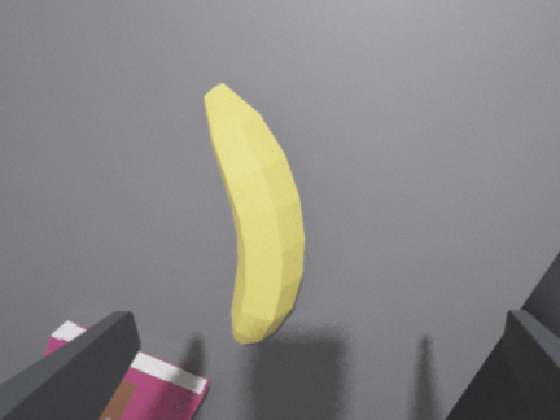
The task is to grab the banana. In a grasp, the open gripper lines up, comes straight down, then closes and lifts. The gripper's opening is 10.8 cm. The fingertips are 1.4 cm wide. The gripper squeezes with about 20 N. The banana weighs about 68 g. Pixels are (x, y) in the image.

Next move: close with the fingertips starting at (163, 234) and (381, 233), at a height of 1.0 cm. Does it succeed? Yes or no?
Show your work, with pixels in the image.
Way in: clear.
The fingers overlap it by 1.8 cm from their tips.
Width at the pads: 3.2 cm
Once gripped, the pads press on it head-on.
Weight: about 68 g
Center of mass: (260, 236), 0.5 cm horizontally from the middle of where it's gripped
The pads can hold that.
Answer: Yes
